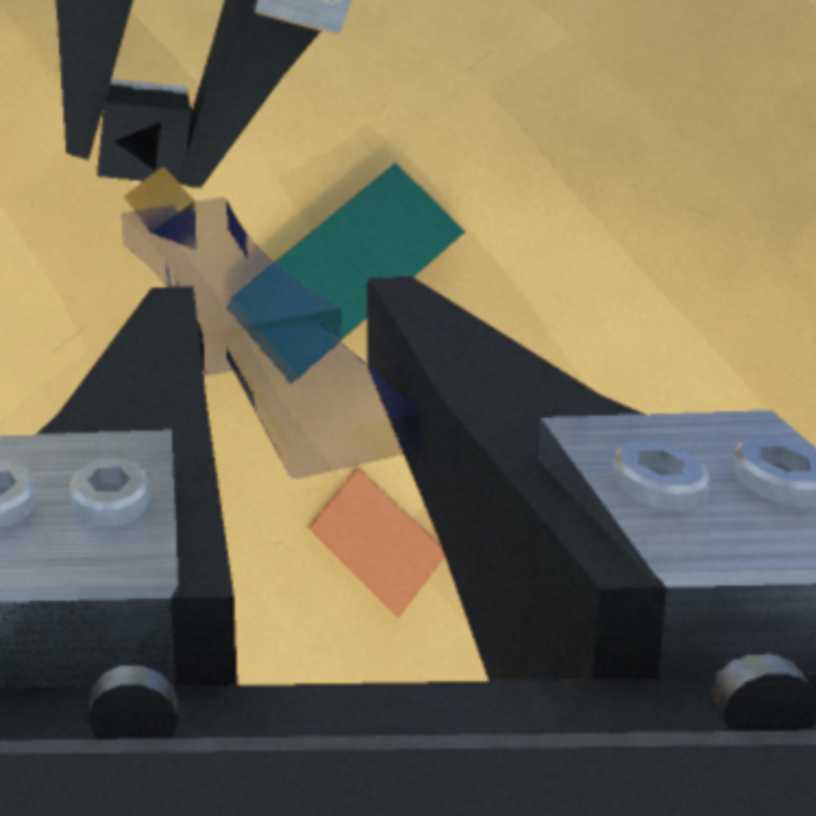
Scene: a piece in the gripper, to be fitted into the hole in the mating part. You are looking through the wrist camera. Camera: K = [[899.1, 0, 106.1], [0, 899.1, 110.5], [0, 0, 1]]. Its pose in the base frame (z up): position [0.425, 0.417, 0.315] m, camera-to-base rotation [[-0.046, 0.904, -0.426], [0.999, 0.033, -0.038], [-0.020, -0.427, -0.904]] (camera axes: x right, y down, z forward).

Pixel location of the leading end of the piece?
(149, 190)
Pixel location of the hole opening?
(143, 144)
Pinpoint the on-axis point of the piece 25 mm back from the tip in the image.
(196, 247)
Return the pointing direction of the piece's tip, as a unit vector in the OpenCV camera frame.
[-0.24, -0.26, 0.94]
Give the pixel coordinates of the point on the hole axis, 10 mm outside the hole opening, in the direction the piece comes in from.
(143, 159)
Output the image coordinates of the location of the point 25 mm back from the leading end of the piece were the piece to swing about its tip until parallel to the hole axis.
(150, 246)
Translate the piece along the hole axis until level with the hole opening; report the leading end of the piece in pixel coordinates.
(149, 149)
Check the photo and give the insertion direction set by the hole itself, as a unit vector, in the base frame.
[-0.64, 0.00, -0.77]
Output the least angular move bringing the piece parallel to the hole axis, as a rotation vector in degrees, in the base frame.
[12, -1, -10]
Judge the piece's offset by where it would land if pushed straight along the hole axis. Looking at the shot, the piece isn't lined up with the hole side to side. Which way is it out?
Right
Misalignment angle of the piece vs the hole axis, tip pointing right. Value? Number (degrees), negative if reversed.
-16
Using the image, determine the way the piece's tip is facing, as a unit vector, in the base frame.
[-0.62, -0.28, -0.73]
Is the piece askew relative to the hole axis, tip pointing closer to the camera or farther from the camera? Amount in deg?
1° closer
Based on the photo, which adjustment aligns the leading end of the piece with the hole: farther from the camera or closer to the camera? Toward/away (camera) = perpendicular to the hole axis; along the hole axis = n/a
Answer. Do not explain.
closer
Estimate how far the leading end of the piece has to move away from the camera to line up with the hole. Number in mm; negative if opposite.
-1
